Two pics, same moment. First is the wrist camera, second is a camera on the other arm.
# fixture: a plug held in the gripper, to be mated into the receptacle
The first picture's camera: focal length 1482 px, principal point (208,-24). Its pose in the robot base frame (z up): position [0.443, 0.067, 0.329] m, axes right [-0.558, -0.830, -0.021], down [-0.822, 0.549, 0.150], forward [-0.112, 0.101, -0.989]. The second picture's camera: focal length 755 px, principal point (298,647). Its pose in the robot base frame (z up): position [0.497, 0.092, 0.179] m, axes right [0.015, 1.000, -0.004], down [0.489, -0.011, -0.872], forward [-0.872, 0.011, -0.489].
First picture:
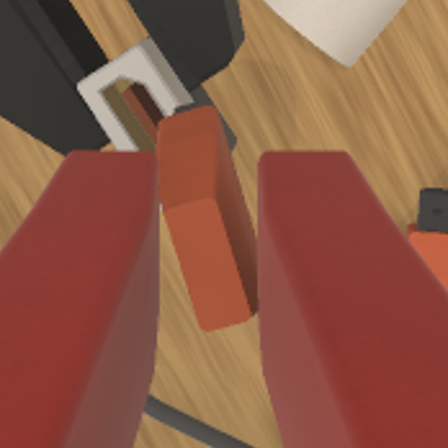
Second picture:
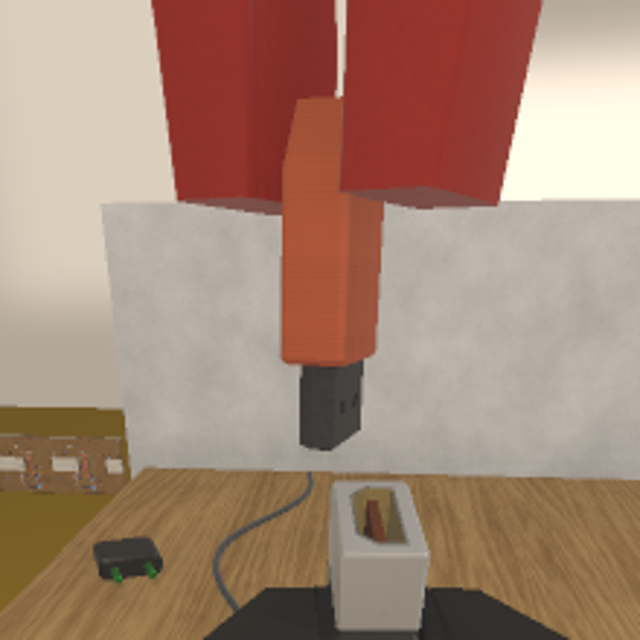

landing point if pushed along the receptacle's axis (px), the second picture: (326,491)
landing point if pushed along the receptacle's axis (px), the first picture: (213,146)
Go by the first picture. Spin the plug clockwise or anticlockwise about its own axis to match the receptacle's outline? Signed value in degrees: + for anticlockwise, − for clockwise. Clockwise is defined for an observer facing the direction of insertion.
18
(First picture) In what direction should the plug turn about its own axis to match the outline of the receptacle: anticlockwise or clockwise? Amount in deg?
anticlockwise, 18°
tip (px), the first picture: (208,155)
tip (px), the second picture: (329,439)
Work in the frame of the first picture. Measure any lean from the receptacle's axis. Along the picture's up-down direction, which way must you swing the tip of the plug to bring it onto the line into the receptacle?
Downward
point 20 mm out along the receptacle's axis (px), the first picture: (123,158)
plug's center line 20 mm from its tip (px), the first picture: (208,218)
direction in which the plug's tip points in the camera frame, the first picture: [0.00, -0.22, 0.98]
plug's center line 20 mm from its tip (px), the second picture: (335,251)
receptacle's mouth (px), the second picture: (376,513)
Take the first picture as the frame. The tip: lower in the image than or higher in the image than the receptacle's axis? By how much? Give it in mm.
lower, 2 mm
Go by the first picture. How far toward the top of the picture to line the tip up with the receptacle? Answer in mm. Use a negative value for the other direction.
2
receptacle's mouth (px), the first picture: (149,129)
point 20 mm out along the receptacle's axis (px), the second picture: (392,336)
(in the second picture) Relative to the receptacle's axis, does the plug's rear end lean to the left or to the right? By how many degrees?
left, 1°
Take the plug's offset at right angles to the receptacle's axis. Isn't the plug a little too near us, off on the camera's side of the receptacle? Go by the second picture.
No
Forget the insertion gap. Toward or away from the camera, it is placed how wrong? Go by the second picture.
Too far away from the camera
